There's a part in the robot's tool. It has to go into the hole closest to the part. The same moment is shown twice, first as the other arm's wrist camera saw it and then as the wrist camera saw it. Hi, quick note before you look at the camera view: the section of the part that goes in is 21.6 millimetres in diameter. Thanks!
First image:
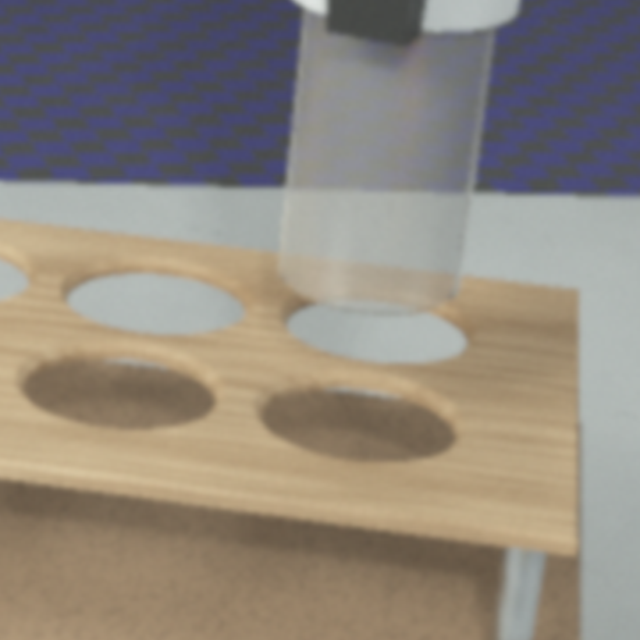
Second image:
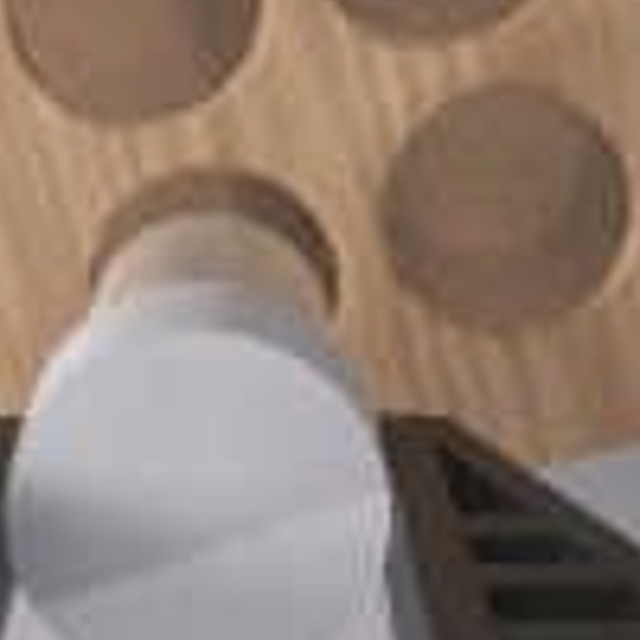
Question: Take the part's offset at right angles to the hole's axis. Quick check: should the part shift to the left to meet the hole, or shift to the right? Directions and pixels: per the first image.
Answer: It should shift to the right.
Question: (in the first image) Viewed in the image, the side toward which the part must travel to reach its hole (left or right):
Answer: Right
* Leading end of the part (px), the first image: (367, 283)
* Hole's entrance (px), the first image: (359, 415)
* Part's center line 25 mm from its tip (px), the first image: (391, 82)
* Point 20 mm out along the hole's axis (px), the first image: (378, 263)
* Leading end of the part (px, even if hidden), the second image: (209, 328)
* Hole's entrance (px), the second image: (219, 290)
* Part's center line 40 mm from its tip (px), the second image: (200, 473)
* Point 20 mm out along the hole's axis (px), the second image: (215, 344)
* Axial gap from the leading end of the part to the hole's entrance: 17 mm
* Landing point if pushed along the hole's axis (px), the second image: (213, 282)
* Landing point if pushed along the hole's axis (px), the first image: (352, 415)
